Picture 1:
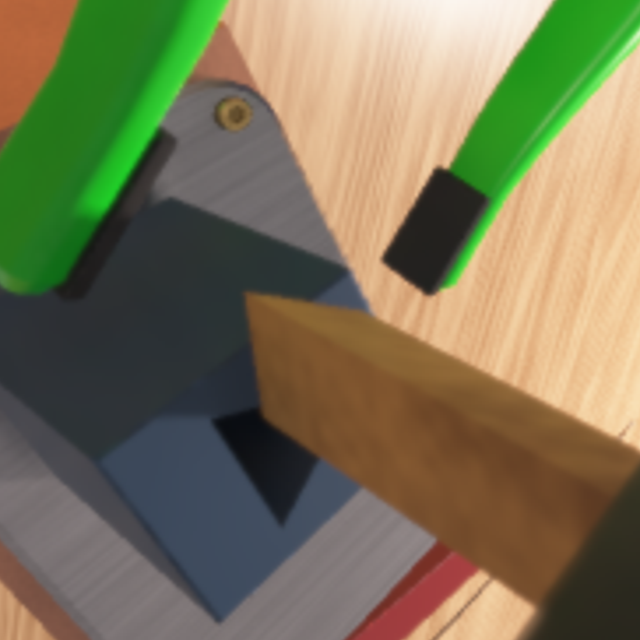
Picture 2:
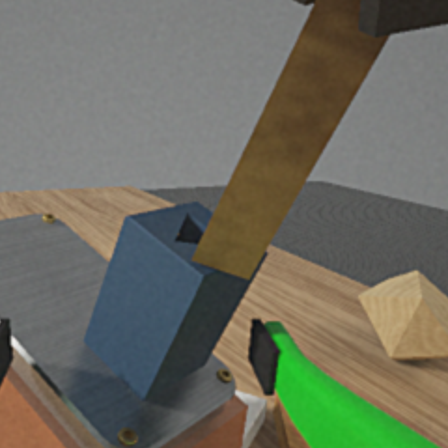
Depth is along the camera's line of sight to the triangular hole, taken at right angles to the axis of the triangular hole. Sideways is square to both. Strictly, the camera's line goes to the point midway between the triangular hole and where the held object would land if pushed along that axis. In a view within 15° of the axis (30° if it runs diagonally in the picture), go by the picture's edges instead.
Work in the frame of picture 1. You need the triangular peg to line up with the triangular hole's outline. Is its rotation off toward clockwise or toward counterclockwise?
It's off toward clockwise.
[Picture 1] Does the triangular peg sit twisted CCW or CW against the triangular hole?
It sits twisted 18° CW.
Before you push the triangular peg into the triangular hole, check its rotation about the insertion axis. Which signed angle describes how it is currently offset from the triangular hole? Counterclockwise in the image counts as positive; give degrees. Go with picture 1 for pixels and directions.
-18°
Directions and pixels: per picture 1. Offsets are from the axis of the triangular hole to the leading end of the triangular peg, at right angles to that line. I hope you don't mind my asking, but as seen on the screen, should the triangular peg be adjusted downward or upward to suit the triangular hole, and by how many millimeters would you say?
Downward, 8 mm
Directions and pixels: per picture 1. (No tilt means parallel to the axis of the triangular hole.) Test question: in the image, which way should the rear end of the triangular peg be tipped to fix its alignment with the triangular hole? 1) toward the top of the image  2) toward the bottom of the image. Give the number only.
1
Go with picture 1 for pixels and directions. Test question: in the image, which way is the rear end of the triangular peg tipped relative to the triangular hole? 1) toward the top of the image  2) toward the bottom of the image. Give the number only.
2
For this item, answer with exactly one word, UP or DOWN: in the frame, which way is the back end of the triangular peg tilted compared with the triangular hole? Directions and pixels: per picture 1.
DOWN
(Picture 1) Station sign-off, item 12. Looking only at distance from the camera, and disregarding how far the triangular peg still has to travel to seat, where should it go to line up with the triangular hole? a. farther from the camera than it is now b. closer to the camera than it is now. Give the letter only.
a
